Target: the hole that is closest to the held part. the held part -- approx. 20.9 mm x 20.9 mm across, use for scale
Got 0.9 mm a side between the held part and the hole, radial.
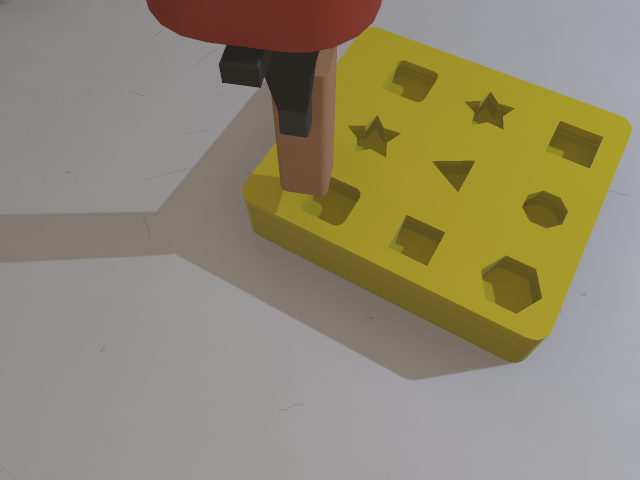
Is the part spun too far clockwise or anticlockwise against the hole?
anticlockwise
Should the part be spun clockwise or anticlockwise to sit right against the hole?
clockwise
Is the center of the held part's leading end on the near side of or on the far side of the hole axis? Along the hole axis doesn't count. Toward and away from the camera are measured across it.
far side
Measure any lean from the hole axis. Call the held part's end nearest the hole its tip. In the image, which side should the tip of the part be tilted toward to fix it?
Right
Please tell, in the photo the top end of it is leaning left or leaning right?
right
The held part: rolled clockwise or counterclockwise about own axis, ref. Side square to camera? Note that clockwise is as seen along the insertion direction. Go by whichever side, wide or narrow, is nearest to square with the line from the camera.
clockwise
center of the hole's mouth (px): x=330, y=199
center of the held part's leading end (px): x=307, y=174
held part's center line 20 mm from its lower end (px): x=306, y=145
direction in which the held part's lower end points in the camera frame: [0.00, 0.50, 0.86]
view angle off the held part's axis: 36.8°
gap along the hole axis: 13.5 mm
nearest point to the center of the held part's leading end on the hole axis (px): x=330, y=182
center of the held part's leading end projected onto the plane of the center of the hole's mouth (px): x=308, y=191
